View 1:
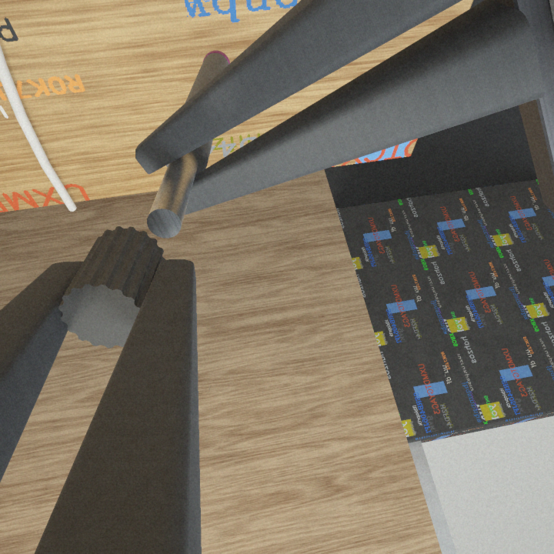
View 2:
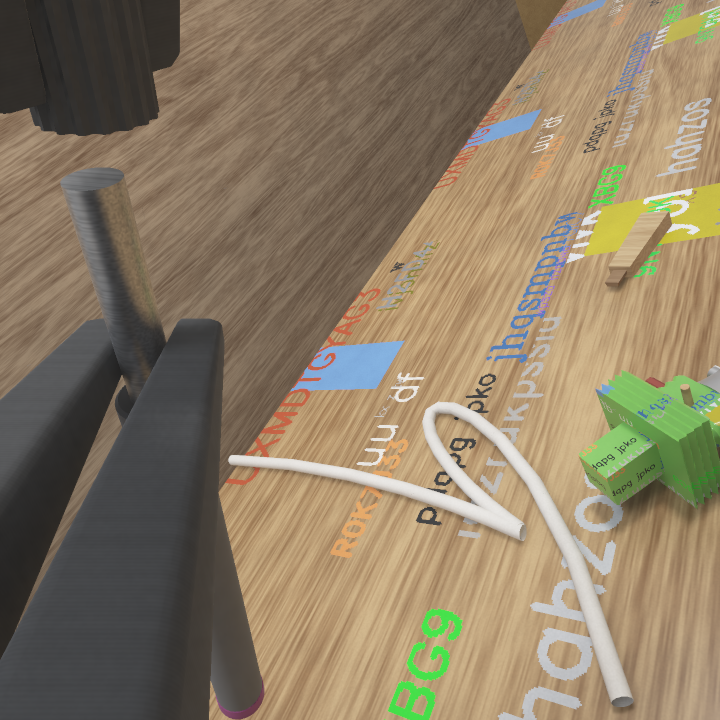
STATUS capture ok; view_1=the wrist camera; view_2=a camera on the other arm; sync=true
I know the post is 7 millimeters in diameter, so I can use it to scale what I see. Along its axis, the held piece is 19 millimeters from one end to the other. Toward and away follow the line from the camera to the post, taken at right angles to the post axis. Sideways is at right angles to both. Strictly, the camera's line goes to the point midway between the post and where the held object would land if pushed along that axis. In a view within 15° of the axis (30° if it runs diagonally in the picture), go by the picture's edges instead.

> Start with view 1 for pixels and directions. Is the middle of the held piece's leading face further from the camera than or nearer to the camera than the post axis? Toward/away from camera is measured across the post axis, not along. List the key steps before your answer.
View 1: leading end at (130, 256), post at (164, 223)
View 2: leading end at (98, 116), post at (92, 178)
Let g be the gap along the axis, d the offset away from view 1's camera, and s the offset to the right in view 1
s ≈ -4.0 mm
In view 1 it looks 8.7 mm out along the axis: 0.54 g + 0.84 d + 0.03 s = 8.7
In view 2 it looks 7.0 mm out along the axis: 0.94 g + 0.34 d - 0.06 s = 7.0
Solving: g = 4.4 mm, d = 7.7 mm
Answer: Further

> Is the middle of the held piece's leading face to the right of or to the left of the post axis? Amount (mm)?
Left, 4.0 mm

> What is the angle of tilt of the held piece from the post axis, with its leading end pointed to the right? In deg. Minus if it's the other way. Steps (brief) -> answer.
Leading end at (130, 256)
10 mm back along its center line: (116, 286)
If it were straight, that would be at (117, 287)
The difference has a component of 1.3 px to the left
At about 5.58 px/mm, that's 1.3 / 5.58 = 0.2 mm
Its rear end leans asin(0.2 / 10) = 1° that way, so its leading end points to the right
Answer: +1

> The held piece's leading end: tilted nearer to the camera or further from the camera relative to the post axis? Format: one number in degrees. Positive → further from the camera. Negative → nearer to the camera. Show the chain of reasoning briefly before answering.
Leading end at (130, 256)
10 mm back along its center line: (116, 286)
If it were straight, that would be at (117, 287)
The difference has a component of 0.5 px nearer to the camera
At about 4.03 px/mm, that's 0.5 / 4.03 = 0.1 mm
Its rear end leans asin(0.1 / 10) = 1° that way, so its leading end points further from the camera
Answer: +1
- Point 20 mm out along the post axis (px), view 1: (144, 283)
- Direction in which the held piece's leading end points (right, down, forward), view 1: [0.00, -0.58, 0.81]
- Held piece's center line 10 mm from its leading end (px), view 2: (76, 24)
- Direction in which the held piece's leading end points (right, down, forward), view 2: [-0.02, 0.78, 0.62]
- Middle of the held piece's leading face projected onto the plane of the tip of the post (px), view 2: (107, 152)
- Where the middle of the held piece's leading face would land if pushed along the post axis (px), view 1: (134, 245)
